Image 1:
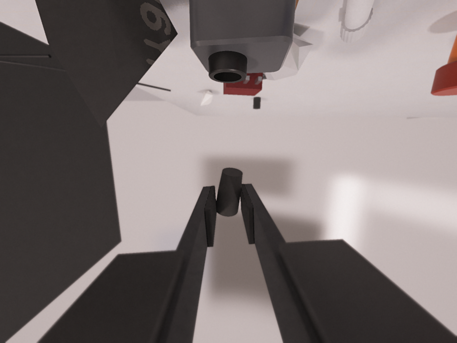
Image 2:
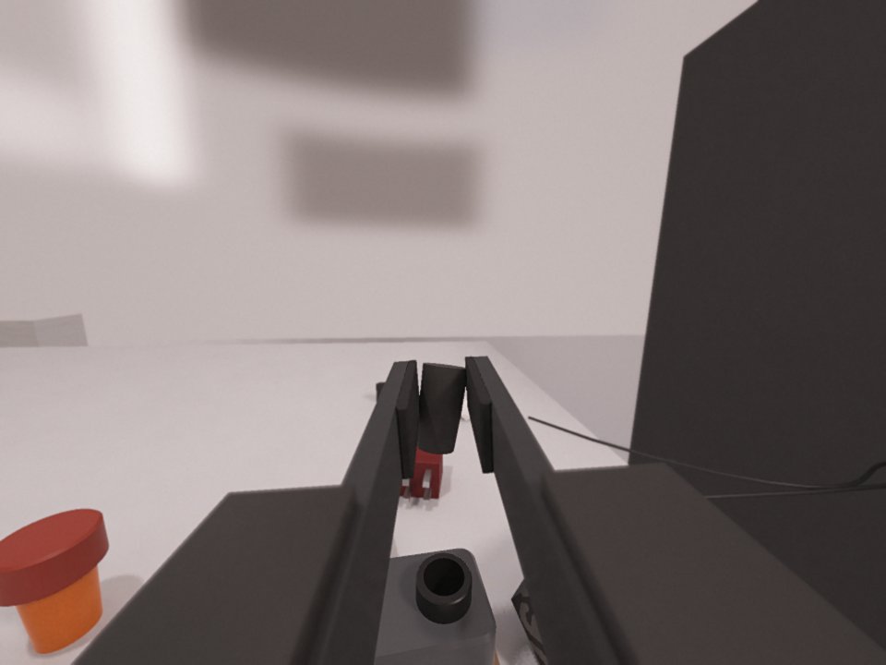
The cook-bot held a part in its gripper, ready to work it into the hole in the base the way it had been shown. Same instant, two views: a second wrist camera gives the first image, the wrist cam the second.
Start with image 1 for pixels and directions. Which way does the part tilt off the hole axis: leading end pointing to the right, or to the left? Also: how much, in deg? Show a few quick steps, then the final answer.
Leading end at (232, 171)
20 mm back along its center line: (227, 203)
If it were straight, that would be at (231, 207)
The difference has a component of 4.3 px to the left
At about 1.78 px/mm, that's 4.3 / 1.78 = 2.4 mm
Its back end leans asin(2.4 / 20) = 7° that way, so its leading end points to the right
Answer: 7 deg right

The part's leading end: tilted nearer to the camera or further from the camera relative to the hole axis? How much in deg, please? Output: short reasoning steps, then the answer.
Leading end at (232, 171)
20 mm back along its center line: (227, 203)
If it were straight, that would be at (231, 207)
The difference has a component of 3.1 px further from the camera
At about 0.71 px/mm, that's 3.1 / 0.71 = 4.4 mm
Its back end leans asin(4.4 / 20) = 13° that way, so its leading end points nearer to the camera
Answer: 13 deg nearer

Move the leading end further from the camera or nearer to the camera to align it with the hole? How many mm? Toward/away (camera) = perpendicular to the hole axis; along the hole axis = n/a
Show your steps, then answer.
Image 1: leading end at (232, 171), hole at (227, 77)
Image 2: leading end at (435, 447), hole at (443, 575)
Let g be the gap along the axis, d the offset away from image 1's camera, and s the offset to the right in image 1
s ≈ 3.2 mm
In image 1 it looks 43.3 mm out along the axis: 0.95 g + 0.3 d - 0.01 s = 43.3
In image 2 it looks 29.8 mm out along the axis: 0.67 g + 0.74 d - 0.06 s = 29.8
Solving: g = 46.0 mm, d = -1.1 mm
Answer: 1.1 mm further
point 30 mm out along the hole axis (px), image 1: (226, 141)
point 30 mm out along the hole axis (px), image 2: (445, 493)
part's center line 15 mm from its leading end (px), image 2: (441, 396)
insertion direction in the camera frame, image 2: [-0.02, 0.98, 0.19]
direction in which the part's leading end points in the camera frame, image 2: [-0.12, 0.99, -0.03]
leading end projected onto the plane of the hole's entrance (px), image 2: (433, 579)
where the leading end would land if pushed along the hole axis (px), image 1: (234, 76)

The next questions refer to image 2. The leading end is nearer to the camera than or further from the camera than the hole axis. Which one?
nearer

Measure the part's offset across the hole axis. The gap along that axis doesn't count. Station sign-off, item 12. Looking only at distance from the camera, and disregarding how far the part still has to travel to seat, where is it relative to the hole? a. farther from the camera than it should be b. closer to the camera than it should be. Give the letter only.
b

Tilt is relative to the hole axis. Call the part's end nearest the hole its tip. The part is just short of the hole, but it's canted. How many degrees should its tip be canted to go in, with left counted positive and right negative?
-6°

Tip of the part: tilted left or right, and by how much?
Left by 6°

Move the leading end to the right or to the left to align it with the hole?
right
